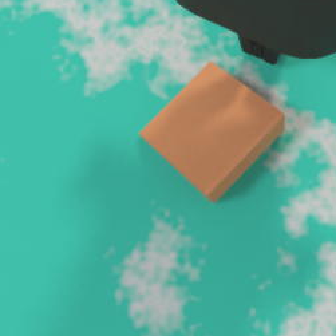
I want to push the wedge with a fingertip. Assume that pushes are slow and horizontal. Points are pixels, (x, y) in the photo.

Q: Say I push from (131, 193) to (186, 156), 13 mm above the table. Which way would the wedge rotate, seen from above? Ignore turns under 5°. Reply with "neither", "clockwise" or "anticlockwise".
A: neither
